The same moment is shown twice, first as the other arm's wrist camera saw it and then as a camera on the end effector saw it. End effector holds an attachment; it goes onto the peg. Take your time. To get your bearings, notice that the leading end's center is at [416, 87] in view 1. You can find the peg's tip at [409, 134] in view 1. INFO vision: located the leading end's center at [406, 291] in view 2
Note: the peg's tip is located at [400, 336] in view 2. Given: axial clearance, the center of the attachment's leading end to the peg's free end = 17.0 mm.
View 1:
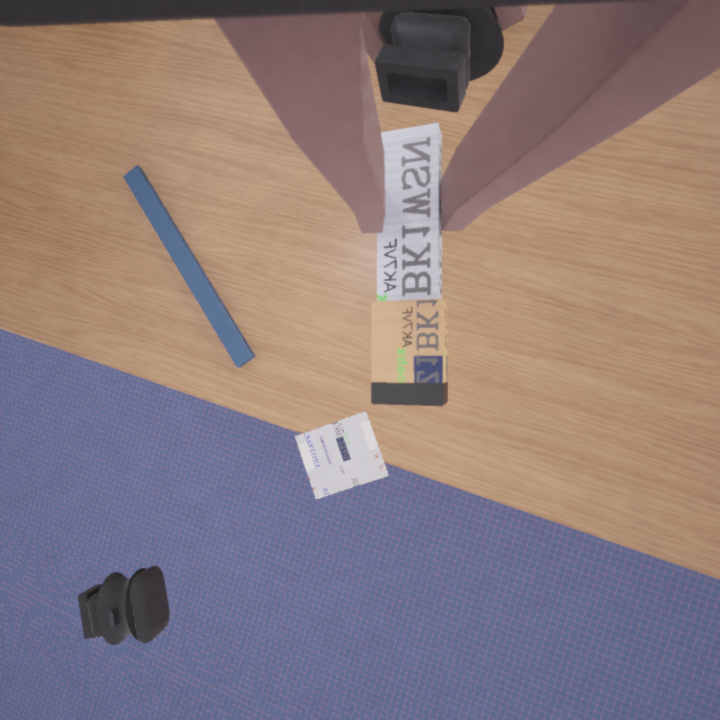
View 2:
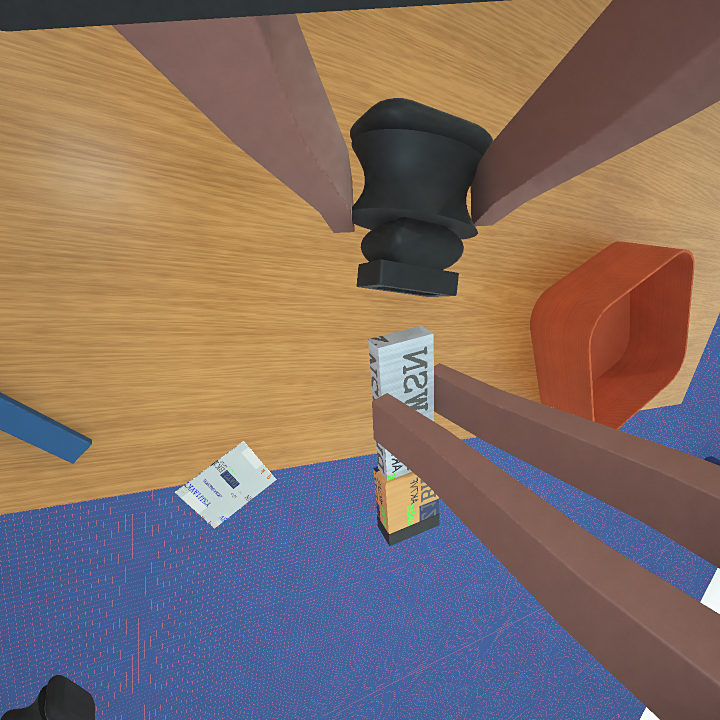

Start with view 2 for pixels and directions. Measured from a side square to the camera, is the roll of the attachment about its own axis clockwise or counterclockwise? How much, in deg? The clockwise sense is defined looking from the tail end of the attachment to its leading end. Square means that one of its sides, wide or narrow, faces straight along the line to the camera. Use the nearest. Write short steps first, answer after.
Across its leading end, its midline runs from [366, 285] to [442, 296]
Square to the camera, that would run from [361, 287] to [451, 295]
So it's rolled about 31° counterclockwise
So: Counterclockwise, 31°

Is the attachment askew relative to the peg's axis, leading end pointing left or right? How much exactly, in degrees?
Left, 8°

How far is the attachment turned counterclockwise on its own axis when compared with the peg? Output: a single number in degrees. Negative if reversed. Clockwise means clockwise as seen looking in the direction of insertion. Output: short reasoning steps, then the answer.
Across its leading end, its midline runs from [366, 285] to [442, 296]
Matched to the peg, that would run from [365, 285] to [443, 296]
So it's rolled about 2° counterclockwise
So: 2

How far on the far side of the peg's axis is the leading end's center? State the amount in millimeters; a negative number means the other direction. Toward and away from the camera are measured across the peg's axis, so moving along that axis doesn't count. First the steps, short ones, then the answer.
View 2: leading end at [406, 291], peg at [400, 336]
View 1: leading end at [416, 87], peg at [409, 134]
Let g be the gap along the axis, d the offset away from view 2's camera, and s the offset to the right in view 2
s ≈ 2.6 mm
In view 2 it looks 16.0 mm out along the axis: 0.91 g + 0.42 d = 16.0
In view 1 it looks 15.4 mm out along the axis: 0.89 g - 0.36 d + 0.29 s = 15.4
Solving: g = 17.0 mm, d = 1.3 mm
So: 1.3

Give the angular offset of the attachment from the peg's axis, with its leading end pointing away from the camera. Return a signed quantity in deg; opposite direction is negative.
-25

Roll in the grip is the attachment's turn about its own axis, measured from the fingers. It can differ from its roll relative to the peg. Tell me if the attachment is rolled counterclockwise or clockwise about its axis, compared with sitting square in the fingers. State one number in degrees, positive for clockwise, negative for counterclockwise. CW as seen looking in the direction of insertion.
-27
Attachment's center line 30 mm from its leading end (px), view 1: [444, 27]
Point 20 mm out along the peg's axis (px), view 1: [409, 81]
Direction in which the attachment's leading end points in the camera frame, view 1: [-0.39, 0.90, -0.20]
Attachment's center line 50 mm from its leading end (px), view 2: [420, 148]
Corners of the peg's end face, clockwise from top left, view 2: [368, 339], [421, 325], [433, 333], [378, 348]
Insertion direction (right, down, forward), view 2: [0.08, 0.88, 0.47]
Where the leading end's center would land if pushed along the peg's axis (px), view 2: [407, 334]
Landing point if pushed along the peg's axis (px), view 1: [417, 133]

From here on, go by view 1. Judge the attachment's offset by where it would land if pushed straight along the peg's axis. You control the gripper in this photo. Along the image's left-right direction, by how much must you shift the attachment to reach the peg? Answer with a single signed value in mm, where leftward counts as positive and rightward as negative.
+2.9 mm

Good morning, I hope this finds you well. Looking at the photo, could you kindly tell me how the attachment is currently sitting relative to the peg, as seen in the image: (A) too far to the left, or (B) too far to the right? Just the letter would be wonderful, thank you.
B
